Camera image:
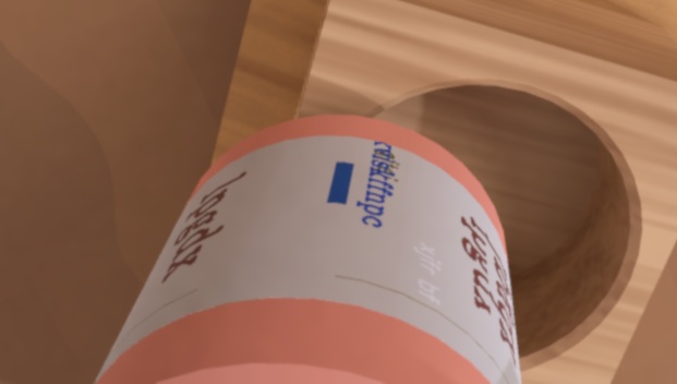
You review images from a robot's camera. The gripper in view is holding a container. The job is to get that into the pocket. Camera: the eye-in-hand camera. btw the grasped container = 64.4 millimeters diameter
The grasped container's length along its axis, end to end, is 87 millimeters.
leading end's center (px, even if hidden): (344, 259)
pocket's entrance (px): (472, 240)
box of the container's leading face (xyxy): [192, 121, 495, 380]
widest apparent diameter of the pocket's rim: 323 px
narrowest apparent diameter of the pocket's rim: 281 px
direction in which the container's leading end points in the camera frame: [0.00, -0.41, 0.91]
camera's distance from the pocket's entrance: 19.5 cm
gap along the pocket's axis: 4.6 mm
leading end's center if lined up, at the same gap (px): (474, 251)
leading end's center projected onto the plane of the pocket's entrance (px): (345, 247)
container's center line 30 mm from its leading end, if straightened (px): (336, 350)

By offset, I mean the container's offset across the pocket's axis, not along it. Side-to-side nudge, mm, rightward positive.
25.9 mm

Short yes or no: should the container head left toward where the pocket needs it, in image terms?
No

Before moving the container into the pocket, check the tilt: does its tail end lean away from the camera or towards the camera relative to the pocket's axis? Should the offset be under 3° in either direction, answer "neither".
neither

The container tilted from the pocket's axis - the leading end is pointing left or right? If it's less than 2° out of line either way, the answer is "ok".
right

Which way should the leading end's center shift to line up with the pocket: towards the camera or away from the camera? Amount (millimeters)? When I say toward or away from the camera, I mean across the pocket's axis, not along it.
towards, 0.4 mm
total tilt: 3°
